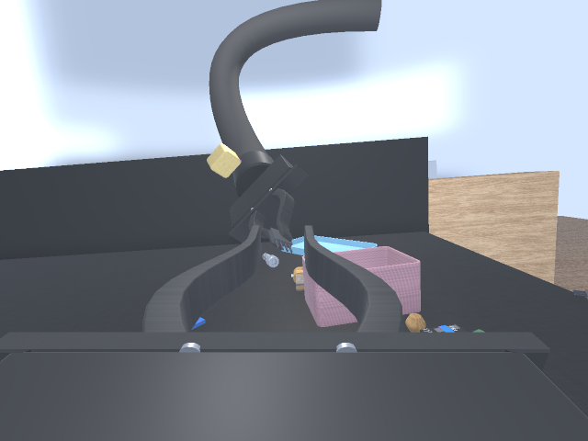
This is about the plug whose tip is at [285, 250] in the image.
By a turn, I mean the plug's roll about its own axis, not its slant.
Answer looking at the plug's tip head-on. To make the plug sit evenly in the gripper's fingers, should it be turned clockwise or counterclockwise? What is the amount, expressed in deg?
16° clockwise
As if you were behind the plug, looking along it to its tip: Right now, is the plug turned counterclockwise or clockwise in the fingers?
Clockwise
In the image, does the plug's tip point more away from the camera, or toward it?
Toward
